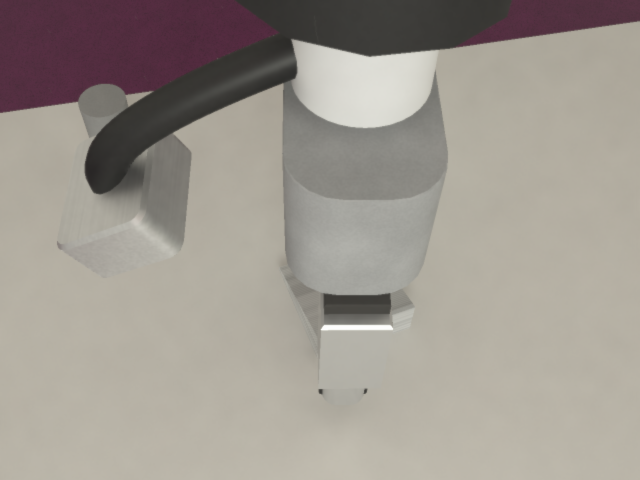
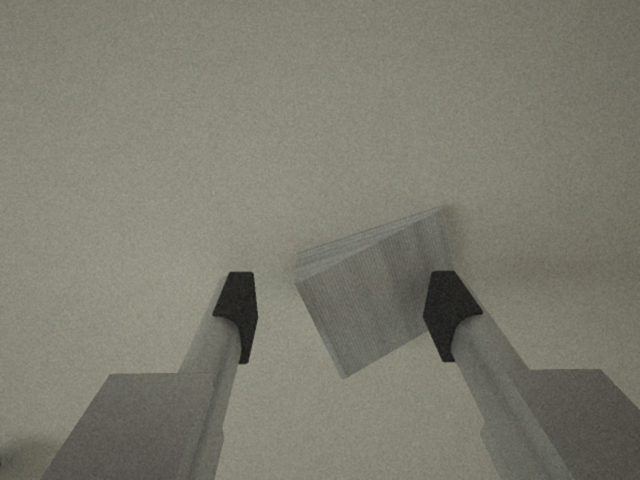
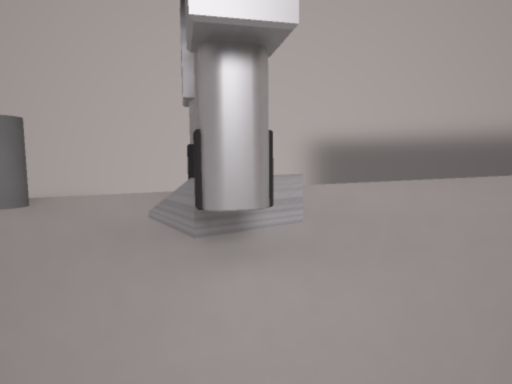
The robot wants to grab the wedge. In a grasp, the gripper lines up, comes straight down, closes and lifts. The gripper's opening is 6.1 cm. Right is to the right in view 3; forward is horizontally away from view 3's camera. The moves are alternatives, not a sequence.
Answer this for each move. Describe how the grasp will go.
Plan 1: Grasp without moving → It slips out of the fingers as they lift.
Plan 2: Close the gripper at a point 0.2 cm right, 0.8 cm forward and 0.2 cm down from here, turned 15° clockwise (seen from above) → It slips out of the fingers as they lift.
